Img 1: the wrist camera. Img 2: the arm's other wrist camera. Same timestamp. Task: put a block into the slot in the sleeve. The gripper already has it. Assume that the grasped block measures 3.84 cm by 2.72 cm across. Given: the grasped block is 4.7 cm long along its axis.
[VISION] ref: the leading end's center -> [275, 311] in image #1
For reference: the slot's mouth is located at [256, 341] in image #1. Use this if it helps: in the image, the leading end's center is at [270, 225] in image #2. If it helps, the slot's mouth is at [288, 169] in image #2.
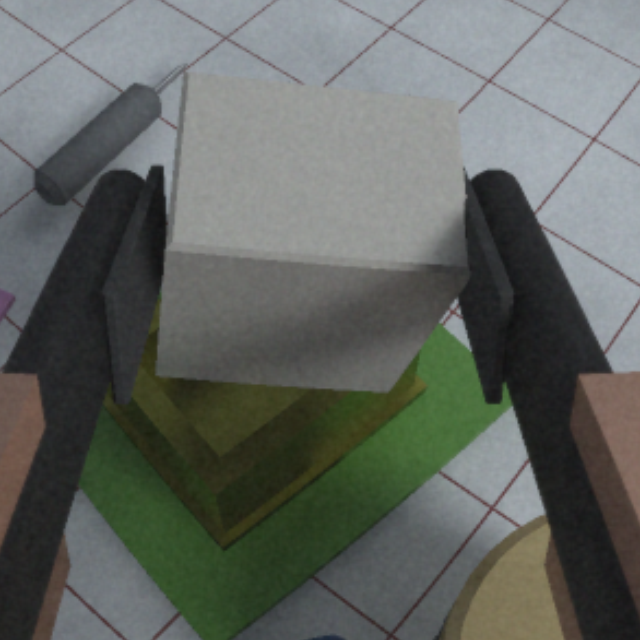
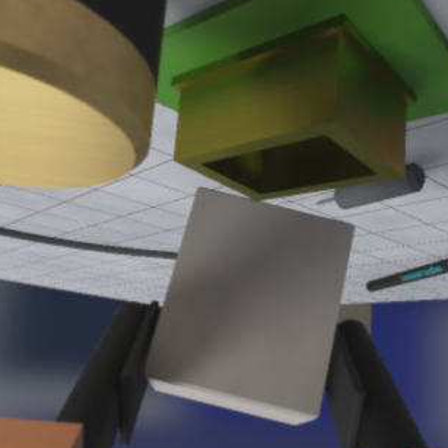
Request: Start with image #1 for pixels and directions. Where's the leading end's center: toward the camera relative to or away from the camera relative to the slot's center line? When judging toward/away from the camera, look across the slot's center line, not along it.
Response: toward
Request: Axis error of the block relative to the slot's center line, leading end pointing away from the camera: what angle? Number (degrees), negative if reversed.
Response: +8
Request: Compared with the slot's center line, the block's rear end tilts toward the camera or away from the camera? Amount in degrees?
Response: toward, 8°
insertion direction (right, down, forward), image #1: [0.00, 0.68, 0.74]
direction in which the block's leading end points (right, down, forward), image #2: [0.23, -0.93, 0.30]
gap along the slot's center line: 17 mm
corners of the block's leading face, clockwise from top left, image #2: [201, 186], [351, 223], [329, 258], [201, 227]
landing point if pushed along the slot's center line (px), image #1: [277, 360]
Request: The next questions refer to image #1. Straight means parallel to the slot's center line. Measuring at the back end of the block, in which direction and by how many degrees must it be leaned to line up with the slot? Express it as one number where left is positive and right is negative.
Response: +9°
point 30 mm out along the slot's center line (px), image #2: [280, 277]
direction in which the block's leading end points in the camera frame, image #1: [-0.16, 0.57, 0.81]
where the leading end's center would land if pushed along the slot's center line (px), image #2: [275, 162]
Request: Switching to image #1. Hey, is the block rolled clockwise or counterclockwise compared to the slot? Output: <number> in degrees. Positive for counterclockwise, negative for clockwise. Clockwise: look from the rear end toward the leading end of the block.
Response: -41
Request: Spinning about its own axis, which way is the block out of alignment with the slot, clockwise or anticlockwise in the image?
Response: It's out clockwise.
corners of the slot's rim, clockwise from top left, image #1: [127, 349], [288, 239], [385, 331], [220, 457]
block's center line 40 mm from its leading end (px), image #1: [315, 193]
